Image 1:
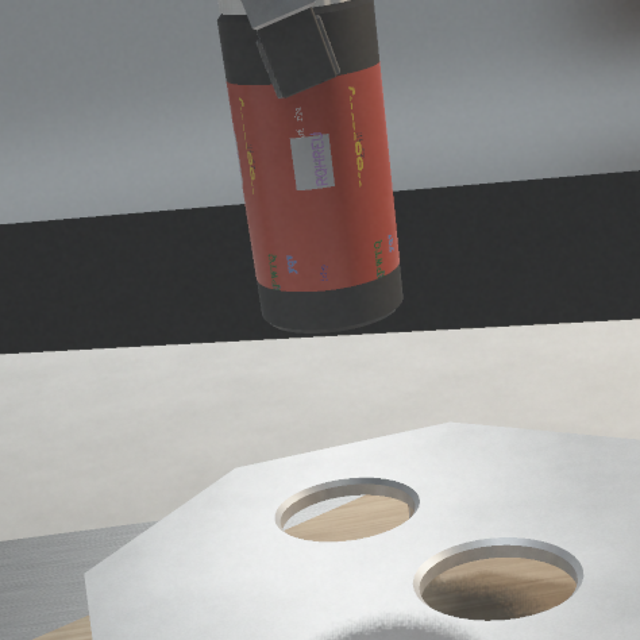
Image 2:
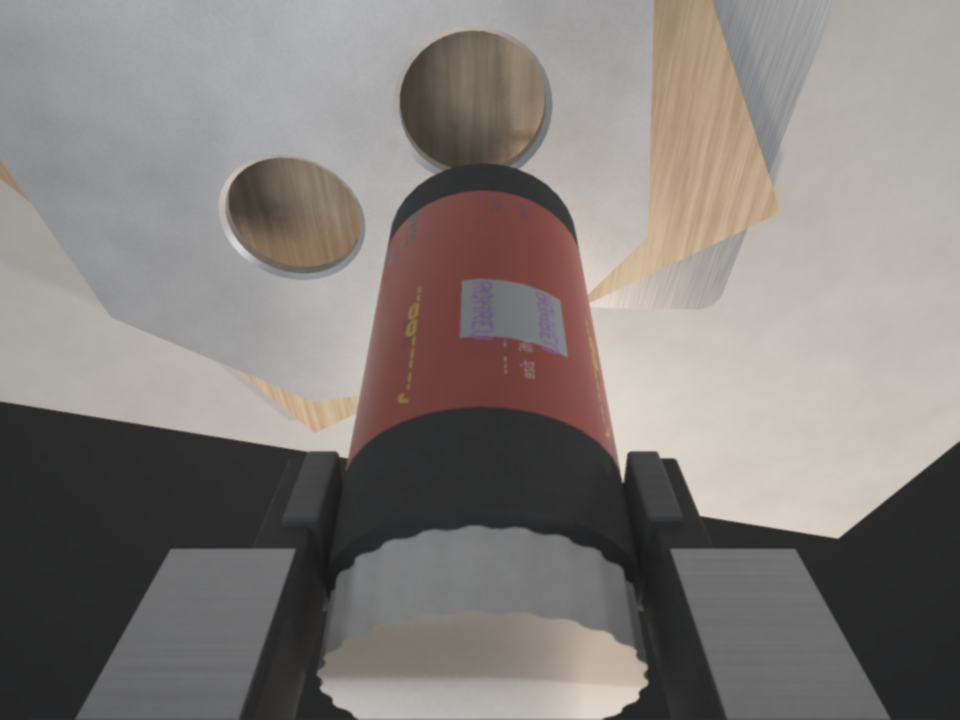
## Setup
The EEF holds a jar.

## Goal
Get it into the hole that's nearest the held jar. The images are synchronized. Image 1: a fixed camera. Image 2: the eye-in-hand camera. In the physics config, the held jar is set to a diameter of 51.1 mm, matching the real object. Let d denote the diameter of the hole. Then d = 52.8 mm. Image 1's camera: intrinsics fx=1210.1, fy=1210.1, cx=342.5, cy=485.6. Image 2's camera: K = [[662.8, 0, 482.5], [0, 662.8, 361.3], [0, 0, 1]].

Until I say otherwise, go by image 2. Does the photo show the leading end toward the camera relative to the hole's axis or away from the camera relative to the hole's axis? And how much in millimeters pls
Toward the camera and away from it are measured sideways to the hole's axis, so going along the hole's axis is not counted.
Away, 4.7 mm
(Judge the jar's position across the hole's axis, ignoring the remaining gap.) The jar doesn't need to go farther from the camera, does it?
No, it doesn't.
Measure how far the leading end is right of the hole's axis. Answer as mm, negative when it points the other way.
-0.4
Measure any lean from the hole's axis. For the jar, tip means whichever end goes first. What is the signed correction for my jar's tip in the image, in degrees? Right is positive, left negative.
-3°
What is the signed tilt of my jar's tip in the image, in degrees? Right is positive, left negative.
3°
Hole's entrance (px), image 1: (346, 508)
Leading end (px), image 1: (333, 310)
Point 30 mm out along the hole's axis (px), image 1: (337, 436)
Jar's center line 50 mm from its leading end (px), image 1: (315, 171)
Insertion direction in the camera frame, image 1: [0.12, 0.91, 0.41]
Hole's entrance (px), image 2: (473, 111)
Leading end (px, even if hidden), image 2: (483, 246)
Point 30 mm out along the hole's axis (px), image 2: (476, 149)
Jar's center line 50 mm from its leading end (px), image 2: (483, 373)
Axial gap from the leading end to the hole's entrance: 78.7 mm
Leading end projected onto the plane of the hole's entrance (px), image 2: (473, 124)
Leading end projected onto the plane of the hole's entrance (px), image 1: (359, 506)
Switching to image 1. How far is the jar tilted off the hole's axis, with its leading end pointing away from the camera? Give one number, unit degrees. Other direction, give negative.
3
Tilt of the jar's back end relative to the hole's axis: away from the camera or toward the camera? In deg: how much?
Toward, 3 deg
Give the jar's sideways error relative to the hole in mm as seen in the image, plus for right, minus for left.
+4.7 mm
